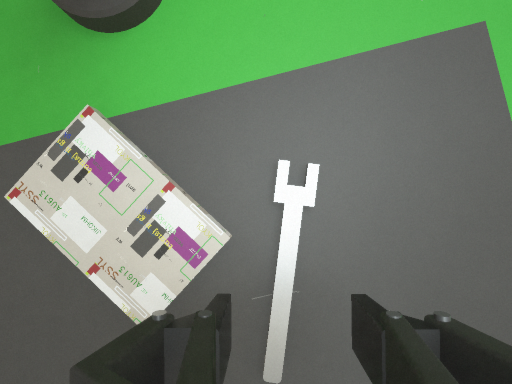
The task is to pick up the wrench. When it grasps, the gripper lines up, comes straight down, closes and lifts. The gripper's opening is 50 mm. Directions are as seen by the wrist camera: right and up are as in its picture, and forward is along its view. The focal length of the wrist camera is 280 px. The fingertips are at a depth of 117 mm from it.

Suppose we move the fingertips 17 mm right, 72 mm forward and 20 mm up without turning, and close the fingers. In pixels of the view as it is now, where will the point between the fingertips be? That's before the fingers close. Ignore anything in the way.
(302, 242)

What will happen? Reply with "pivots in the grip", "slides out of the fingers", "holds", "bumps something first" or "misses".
misses

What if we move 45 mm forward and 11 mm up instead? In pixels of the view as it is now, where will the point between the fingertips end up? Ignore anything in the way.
(281, 266)

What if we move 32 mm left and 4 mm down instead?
(214, 331)

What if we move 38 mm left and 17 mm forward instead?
(206, 304)

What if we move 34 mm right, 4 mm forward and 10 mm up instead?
(368, 293)

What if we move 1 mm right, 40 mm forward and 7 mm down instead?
(284, 301)

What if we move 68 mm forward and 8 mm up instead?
(278, 261)

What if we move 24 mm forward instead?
(285, 299)
